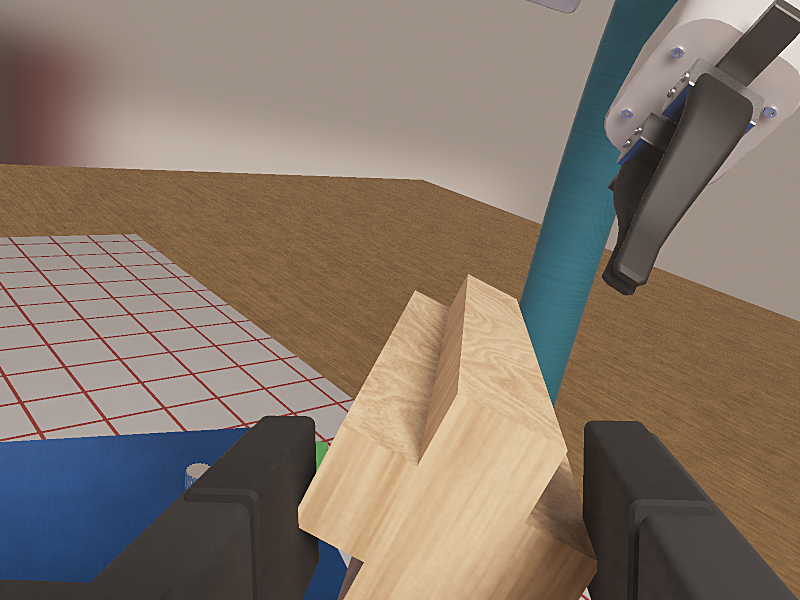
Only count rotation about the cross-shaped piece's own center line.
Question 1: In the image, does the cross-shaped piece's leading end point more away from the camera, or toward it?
Away

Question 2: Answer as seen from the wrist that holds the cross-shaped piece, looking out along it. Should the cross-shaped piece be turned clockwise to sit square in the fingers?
No

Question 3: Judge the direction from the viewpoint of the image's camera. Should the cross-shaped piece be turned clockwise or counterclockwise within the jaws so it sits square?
Counterclockwise
